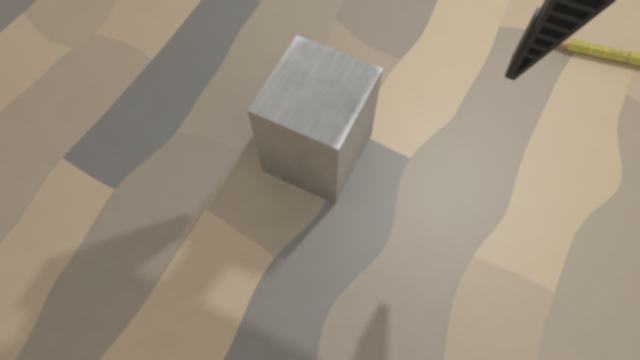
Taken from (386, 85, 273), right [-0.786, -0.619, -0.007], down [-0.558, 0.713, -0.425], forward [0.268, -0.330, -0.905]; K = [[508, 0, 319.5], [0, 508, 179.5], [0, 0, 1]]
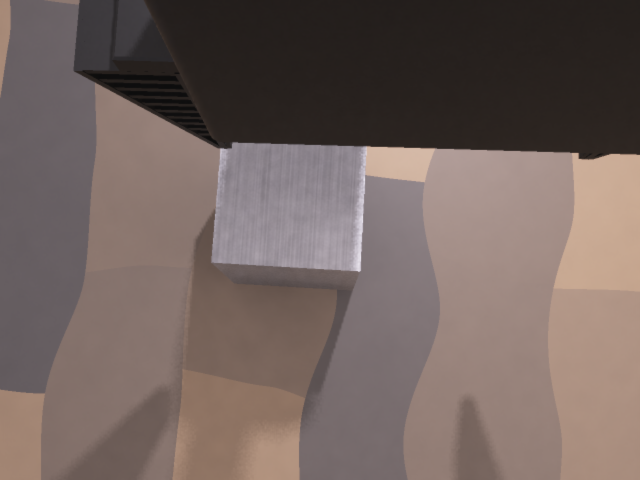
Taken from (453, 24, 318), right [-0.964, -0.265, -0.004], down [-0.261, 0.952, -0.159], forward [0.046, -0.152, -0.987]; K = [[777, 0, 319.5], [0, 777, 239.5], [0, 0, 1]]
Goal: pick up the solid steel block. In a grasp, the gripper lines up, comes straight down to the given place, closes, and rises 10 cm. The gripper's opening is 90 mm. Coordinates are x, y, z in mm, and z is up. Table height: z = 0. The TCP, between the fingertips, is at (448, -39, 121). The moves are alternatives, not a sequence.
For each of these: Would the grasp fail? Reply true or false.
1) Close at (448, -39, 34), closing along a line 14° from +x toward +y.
true
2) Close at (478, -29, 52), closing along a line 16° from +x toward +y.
false
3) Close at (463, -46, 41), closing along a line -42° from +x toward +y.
true
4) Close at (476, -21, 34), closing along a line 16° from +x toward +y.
false
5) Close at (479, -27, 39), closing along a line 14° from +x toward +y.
false
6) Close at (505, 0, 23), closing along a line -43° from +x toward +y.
true
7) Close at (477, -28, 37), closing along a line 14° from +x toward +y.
false
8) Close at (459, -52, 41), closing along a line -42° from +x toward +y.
true
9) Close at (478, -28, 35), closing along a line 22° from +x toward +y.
false
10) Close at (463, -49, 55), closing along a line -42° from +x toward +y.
true
